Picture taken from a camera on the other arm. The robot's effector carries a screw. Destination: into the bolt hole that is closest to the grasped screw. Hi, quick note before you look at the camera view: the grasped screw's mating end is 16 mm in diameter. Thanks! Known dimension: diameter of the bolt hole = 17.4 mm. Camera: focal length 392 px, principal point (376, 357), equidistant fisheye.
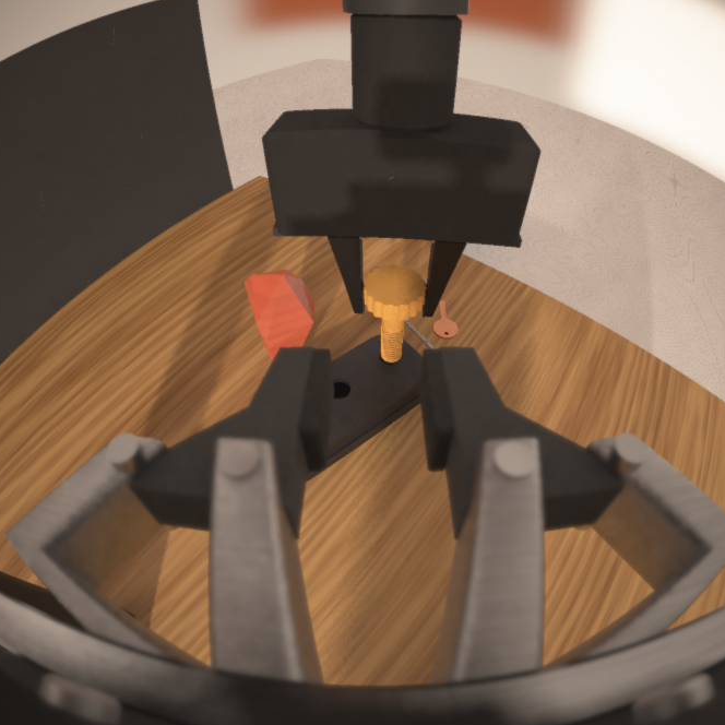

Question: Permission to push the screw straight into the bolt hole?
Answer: Yes. It's lined up and straight, so push it straight in.
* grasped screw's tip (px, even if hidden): (391, 354)
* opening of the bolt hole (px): (390, 355)
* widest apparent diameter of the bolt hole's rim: 23 px
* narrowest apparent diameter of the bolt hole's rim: 18 px
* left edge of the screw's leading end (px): (381, 353)
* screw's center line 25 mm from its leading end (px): (392, 332)
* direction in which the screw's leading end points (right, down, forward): [-0.01, 0.61, 0.79]
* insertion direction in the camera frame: [0.00, 0.61, 0.79]
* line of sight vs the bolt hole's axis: 37.7°
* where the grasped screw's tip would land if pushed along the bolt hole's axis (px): (391, 355)
